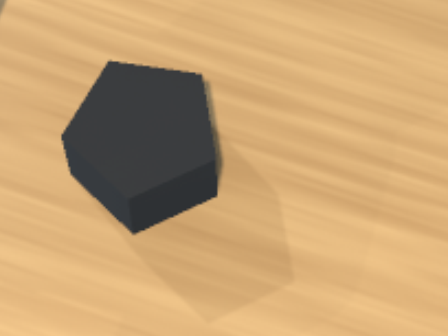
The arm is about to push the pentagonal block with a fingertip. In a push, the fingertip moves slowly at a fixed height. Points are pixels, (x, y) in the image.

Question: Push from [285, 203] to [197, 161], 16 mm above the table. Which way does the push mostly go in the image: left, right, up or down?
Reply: left

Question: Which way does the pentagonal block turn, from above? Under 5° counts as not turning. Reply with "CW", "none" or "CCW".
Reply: none
